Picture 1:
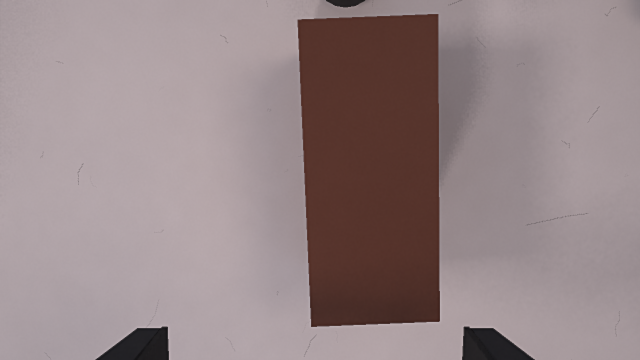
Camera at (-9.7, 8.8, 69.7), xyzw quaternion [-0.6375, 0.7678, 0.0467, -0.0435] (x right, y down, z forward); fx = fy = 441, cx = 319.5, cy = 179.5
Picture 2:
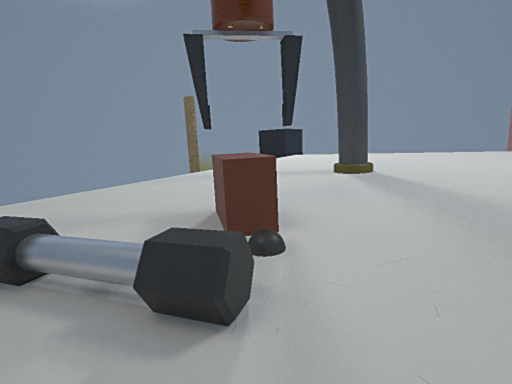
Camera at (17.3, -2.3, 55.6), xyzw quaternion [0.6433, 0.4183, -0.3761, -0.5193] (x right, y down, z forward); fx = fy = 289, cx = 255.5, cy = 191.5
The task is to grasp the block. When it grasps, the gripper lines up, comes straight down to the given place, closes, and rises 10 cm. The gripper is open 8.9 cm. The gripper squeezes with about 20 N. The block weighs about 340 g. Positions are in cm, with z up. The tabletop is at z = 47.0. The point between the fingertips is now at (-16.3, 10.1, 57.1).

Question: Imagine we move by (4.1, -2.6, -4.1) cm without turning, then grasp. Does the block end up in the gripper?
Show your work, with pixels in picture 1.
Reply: Open fingertips: (247, 179) and (480, 180)
Their height above the table: 6.0 cm
Way in: clear.
The fingers overlap it by 1.1 cm from their tips.
Width at the pads: 4.8 cm
Once gripped, the pads press on it head-on.
Weight: about 340 g
Center of mass: (361, 167), 0.2 cm horizontally from the middle of where it's gripped
The pads can hold that.
Answer: Yes.

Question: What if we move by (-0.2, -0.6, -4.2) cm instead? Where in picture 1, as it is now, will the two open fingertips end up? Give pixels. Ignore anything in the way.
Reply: (220, 295) and (444, 295)
